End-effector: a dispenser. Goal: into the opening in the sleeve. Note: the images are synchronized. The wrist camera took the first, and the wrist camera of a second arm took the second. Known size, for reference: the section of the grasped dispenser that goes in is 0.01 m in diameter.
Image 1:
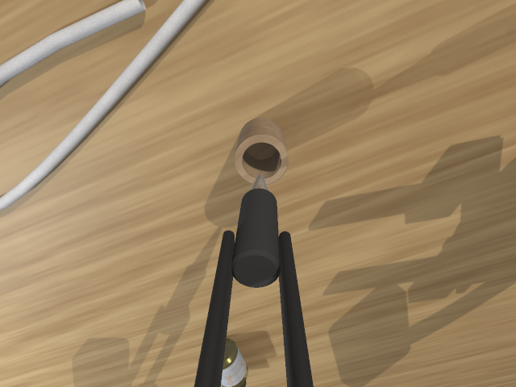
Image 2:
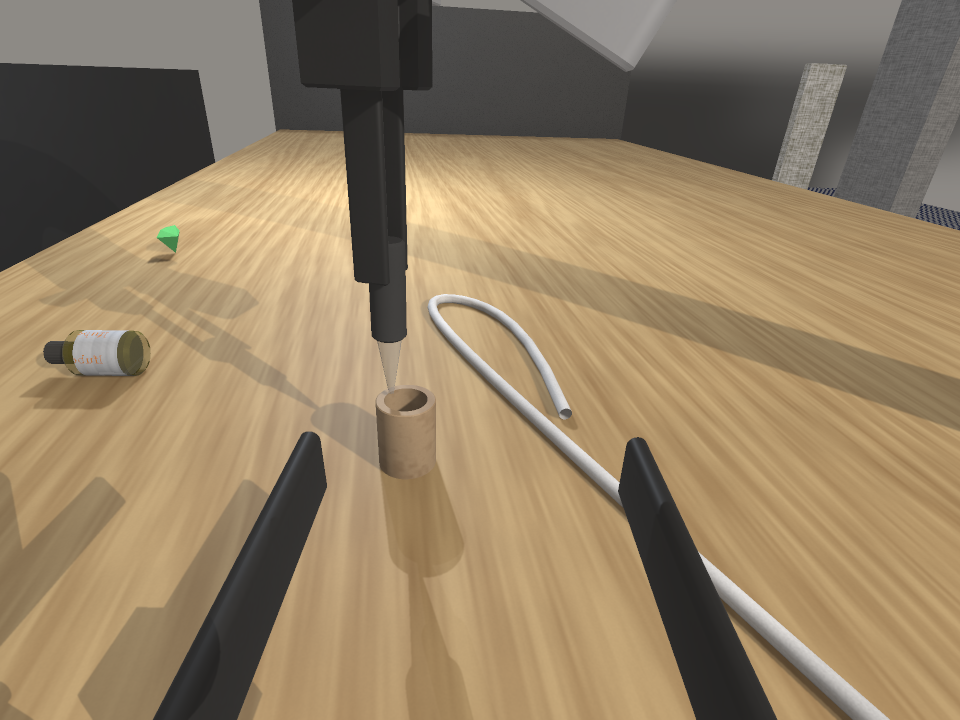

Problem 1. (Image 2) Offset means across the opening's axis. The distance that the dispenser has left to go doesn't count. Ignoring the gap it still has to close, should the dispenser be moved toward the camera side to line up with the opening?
Yes
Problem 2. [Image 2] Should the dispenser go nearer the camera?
Yes
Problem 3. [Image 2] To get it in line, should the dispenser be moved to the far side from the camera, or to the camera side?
To the camera side, 2.9 mm.
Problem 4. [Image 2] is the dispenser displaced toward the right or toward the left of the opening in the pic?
toward the left
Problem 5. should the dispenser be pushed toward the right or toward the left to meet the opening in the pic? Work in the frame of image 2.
toward the right
